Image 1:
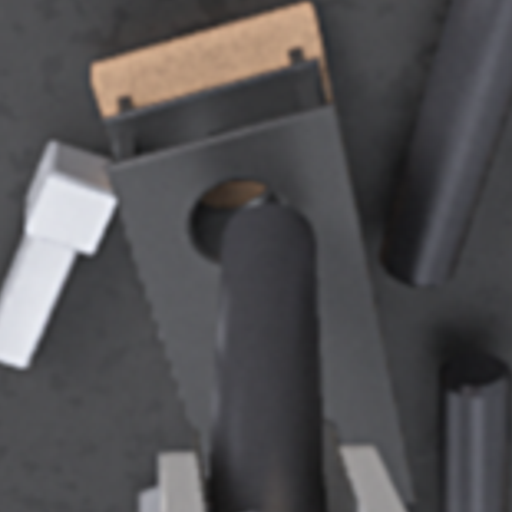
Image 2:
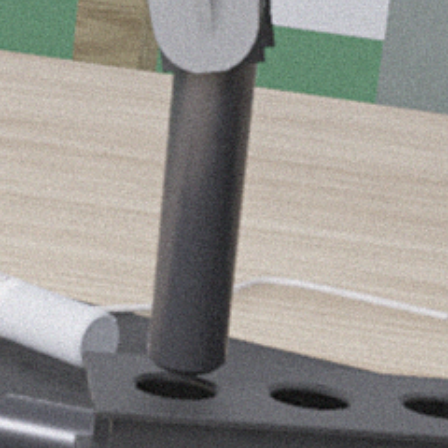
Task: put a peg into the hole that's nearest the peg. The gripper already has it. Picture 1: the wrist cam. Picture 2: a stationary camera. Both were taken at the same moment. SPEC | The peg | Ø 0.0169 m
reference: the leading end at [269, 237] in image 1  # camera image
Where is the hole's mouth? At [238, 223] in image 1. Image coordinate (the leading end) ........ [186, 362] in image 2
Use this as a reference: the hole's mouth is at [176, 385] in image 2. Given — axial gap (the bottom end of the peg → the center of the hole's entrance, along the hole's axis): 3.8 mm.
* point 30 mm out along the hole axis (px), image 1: [255, 317]
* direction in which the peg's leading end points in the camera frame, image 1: [0.14, -0.61, 0.78]
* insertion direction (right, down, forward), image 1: [0.02, -0.61, 0.79]
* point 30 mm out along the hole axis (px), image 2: [191, 247]
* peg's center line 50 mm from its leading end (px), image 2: [208, 137]
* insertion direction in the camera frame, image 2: [-0.11, 0.93, 0.34]
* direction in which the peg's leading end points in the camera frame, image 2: [-0.09, 0.89, 0.45]
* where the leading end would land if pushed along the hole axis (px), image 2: [184, 379]
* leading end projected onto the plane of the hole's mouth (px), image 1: [266, 227]
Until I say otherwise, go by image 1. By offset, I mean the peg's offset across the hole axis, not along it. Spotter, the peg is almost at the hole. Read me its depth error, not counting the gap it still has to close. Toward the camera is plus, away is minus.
-2 mm
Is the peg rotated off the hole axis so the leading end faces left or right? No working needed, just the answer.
right
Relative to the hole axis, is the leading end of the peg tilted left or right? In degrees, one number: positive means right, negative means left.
7
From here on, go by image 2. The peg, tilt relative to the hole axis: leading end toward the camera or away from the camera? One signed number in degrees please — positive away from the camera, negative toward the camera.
7
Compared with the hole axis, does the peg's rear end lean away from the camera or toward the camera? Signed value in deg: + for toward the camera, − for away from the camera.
7
